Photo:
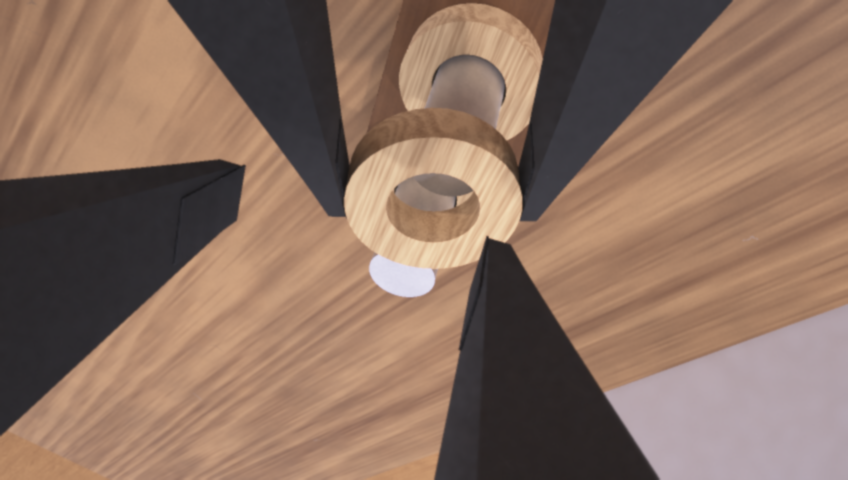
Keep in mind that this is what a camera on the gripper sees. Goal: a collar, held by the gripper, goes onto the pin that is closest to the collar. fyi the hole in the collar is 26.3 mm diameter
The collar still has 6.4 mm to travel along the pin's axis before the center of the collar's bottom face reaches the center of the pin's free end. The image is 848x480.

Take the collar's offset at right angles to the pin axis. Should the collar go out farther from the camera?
No

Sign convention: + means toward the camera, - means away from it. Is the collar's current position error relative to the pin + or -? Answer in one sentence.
The error is -.

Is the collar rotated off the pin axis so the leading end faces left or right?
Left

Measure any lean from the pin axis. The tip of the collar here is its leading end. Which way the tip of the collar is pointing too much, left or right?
It points too much to the left.

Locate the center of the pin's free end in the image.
(446, 165)

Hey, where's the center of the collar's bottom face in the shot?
(433, 178)

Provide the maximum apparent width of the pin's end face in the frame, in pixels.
81 px

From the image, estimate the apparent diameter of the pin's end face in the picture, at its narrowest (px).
63 px

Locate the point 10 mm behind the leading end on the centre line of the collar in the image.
(433, 201)

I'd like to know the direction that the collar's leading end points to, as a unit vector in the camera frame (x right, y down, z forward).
[0.02, -0.71, 0.70]

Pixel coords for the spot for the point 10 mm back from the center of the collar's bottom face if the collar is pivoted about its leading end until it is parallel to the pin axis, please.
(426, 200)

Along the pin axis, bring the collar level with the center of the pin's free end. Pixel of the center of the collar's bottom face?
(437, 165)

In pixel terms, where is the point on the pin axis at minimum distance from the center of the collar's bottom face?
(443, 178)
